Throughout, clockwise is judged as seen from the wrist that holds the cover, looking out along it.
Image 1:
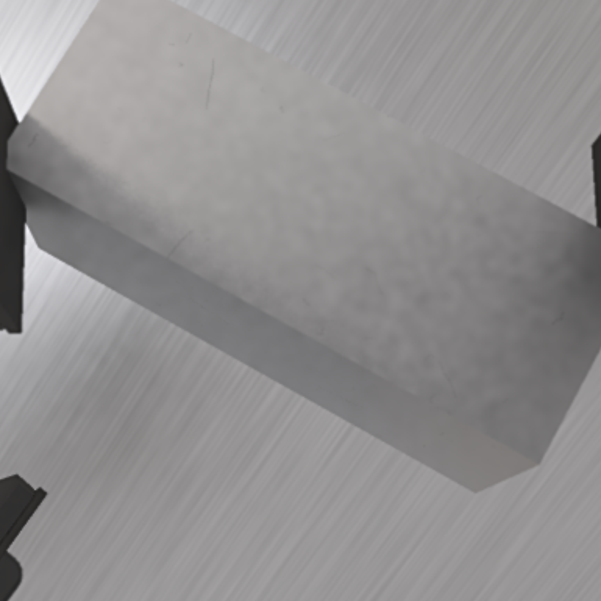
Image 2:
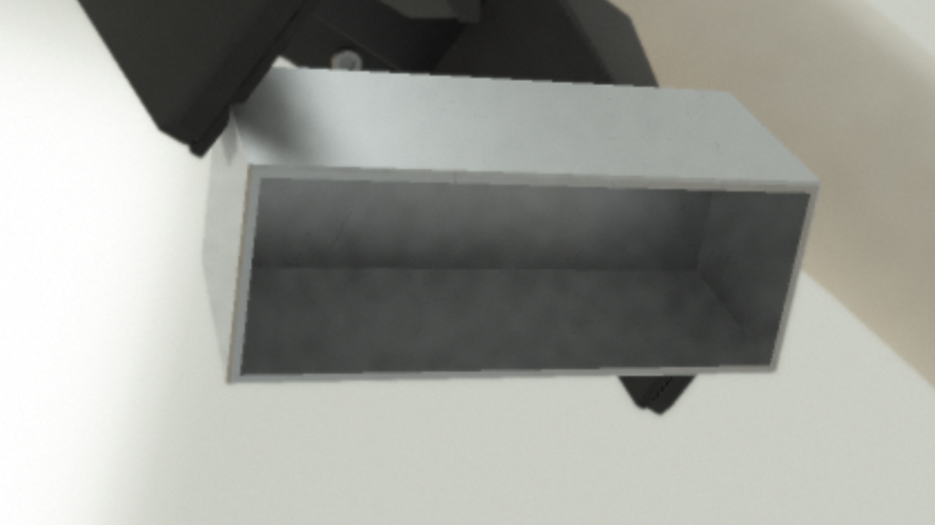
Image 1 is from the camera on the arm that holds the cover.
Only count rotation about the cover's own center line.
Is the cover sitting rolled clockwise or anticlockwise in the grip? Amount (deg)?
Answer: clockwise, 30°

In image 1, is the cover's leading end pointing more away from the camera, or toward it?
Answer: away
